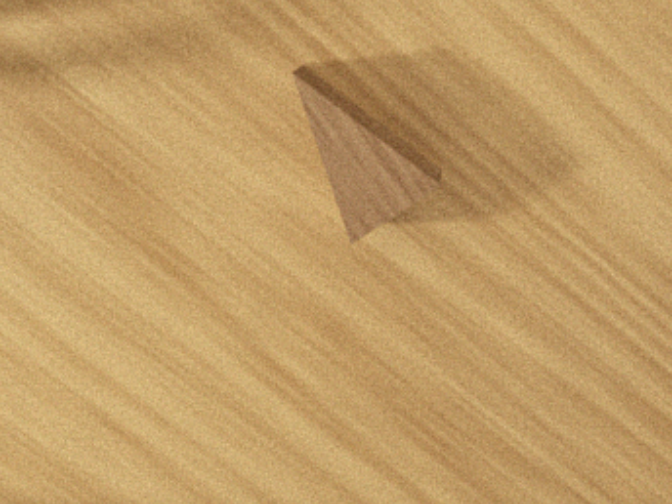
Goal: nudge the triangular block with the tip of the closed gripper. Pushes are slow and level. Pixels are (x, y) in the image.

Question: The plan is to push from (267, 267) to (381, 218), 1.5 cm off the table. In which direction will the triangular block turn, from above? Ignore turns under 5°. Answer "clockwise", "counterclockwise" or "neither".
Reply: counterclockwise
